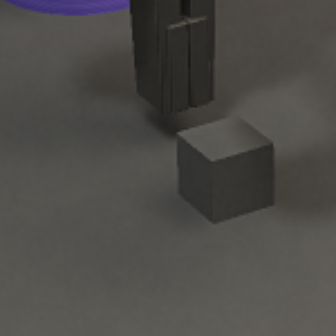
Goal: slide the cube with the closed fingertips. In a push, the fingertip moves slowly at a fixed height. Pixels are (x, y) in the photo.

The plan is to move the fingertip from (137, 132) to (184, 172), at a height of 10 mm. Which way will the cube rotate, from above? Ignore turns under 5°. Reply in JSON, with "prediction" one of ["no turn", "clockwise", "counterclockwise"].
{"prediction": "counterclockwise"}
